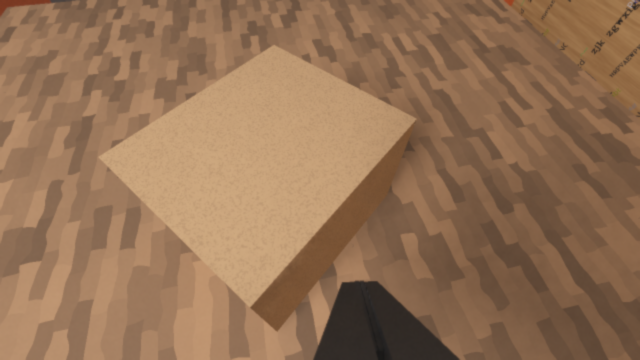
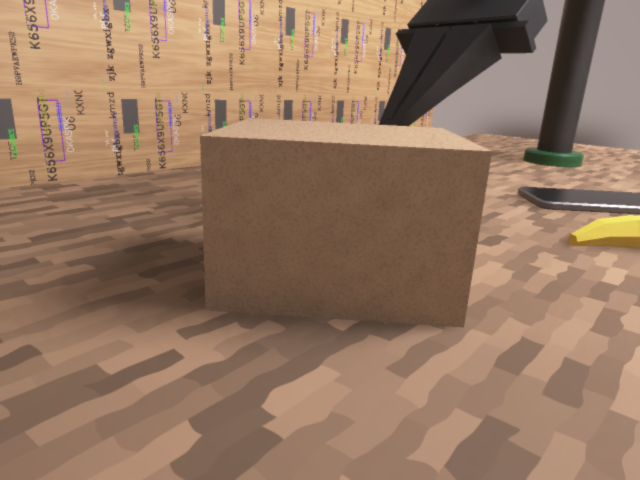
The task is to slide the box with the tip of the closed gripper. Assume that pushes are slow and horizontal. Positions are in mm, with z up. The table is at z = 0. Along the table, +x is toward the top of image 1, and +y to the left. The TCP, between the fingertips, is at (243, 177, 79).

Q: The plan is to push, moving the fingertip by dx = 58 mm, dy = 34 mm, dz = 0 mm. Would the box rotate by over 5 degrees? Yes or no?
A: No

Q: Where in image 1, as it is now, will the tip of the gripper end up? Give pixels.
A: (286, 171)

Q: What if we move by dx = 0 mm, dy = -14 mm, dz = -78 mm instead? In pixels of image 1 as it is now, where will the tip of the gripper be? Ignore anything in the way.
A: (366, 316)

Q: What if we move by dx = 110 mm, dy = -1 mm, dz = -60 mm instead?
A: (340, 161)

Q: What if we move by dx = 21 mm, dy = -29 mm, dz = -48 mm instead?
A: (395, 270)

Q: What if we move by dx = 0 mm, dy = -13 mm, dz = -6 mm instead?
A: (388, 291)
